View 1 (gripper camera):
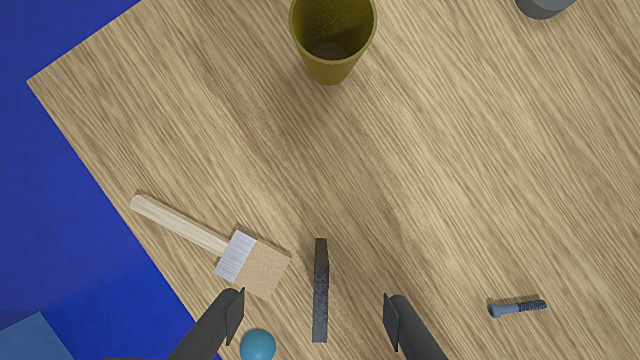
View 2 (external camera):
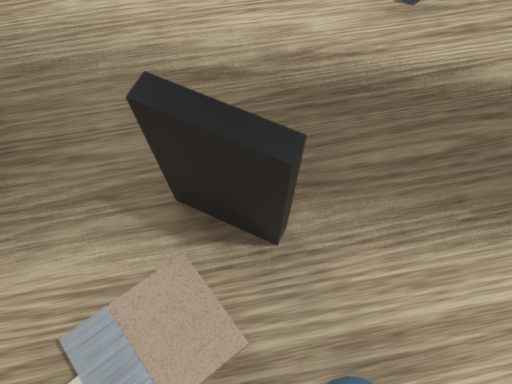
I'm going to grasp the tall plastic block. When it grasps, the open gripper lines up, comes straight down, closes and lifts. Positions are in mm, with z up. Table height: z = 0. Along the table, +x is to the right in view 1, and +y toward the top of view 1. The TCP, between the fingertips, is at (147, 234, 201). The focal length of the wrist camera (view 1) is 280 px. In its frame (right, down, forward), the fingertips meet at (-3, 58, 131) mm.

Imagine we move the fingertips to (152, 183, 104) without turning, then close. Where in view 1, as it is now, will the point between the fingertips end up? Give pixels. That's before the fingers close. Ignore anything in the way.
(321, 310)

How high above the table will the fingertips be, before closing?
104 mm

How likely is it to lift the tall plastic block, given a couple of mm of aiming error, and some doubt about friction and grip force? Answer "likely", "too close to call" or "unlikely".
unlikely

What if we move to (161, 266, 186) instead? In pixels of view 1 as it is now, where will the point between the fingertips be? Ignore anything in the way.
(341, 229)

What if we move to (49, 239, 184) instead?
(127, 280)

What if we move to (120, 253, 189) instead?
(260, 256)

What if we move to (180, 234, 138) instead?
(363, 261)
